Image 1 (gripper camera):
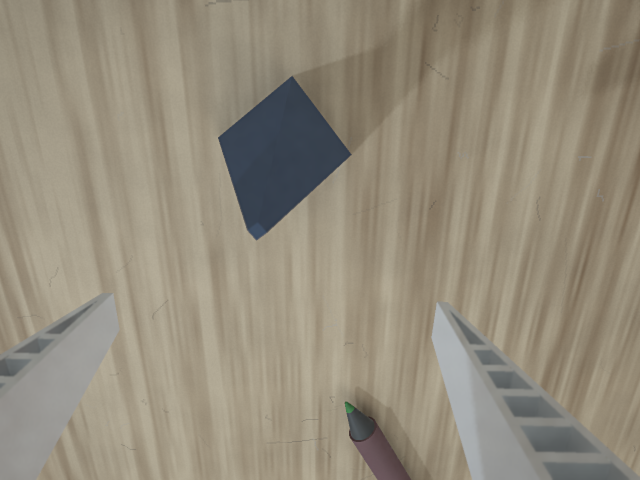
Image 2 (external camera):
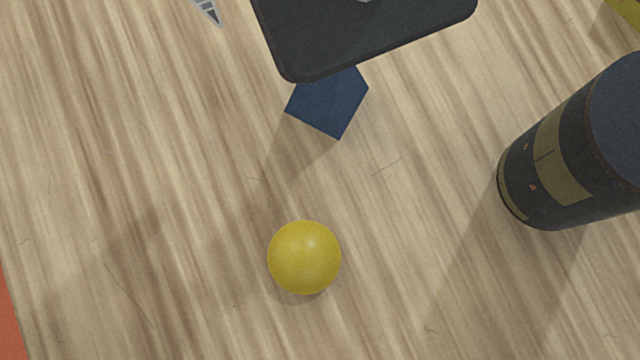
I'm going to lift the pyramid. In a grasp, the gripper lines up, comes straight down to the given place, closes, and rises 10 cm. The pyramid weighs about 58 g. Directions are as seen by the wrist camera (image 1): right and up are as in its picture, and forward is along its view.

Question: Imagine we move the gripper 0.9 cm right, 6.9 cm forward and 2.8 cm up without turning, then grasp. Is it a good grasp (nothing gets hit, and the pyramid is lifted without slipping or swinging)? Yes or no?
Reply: No

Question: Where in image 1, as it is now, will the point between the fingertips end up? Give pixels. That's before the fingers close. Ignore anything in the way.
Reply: [313, 220]

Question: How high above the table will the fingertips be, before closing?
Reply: 3.0 cm

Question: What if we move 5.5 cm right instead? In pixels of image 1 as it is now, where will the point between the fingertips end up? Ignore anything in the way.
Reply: [484, 315]

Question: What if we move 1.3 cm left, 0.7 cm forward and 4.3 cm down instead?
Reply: [232, 467]

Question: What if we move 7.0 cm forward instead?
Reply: [292, 288]

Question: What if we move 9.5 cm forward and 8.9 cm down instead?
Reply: [295, 474]

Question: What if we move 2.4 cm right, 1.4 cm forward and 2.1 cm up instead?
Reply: [361, 234]

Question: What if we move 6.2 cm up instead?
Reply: [275, 77]

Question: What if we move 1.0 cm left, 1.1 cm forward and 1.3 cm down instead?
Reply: [244, 354]

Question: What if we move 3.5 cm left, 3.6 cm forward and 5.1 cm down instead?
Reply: [182, 450]
